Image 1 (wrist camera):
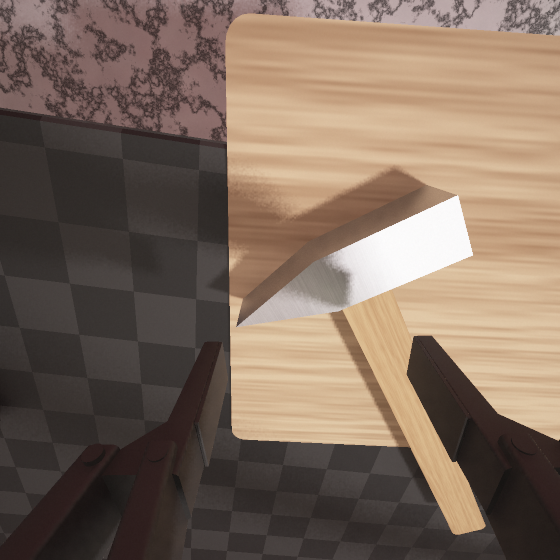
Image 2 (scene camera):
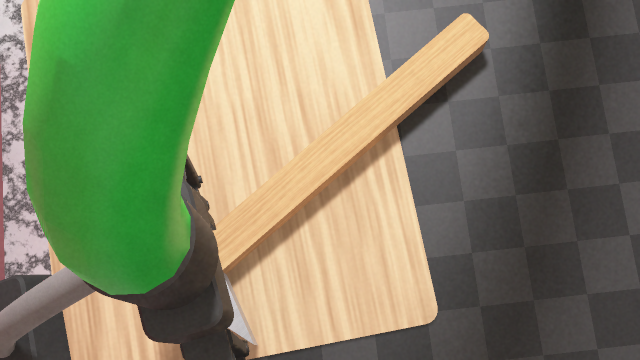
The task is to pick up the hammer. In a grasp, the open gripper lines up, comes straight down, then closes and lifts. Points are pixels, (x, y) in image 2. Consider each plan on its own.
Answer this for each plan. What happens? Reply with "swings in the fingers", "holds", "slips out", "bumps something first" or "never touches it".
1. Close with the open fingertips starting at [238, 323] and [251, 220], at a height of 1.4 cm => bumps something first
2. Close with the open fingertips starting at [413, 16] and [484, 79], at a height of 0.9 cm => swings in the fingers
